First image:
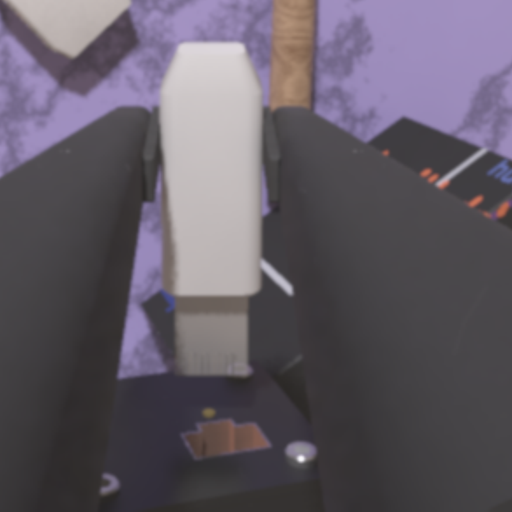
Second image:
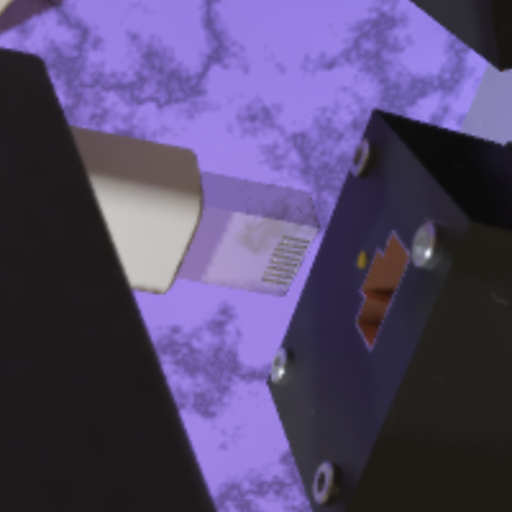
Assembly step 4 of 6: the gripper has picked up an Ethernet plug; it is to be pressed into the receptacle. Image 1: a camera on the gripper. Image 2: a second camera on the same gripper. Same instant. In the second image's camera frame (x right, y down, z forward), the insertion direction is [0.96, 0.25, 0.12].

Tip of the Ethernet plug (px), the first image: (211, 365)
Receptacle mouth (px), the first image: (225, 440)
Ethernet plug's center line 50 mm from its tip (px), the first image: (211, 70)
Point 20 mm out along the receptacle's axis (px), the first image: (228, 317)
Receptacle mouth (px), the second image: (382, 290)
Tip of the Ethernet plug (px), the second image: (298, 245)
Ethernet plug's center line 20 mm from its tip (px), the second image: (140, 215)
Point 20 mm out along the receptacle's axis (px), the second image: (219, 247)
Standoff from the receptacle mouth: 8.7 mm
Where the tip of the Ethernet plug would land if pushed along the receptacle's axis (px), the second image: (365, 263)
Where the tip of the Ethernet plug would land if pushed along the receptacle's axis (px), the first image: (210, 416)
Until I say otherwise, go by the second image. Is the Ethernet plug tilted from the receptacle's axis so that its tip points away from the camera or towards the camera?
Away
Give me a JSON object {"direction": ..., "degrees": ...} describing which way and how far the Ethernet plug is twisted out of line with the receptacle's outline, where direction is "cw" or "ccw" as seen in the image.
{"direction": "cw", "degrees": 18}
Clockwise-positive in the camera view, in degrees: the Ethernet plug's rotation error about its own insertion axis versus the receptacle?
18°
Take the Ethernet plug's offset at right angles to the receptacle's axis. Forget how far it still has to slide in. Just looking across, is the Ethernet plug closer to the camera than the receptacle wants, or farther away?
farther away
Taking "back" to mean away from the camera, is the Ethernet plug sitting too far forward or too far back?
too far back
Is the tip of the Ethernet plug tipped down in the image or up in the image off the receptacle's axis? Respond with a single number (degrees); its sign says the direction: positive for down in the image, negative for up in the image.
-4
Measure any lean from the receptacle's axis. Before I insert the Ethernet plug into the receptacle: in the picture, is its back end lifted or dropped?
Dropped
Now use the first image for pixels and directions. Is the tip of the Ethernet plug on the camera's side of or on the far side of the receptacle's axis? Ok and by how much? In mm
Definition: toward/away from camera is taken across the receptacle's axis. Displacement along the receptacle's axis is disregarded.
Far side, 7.3 mm
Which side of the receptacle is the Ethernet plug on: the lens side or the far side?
the far side
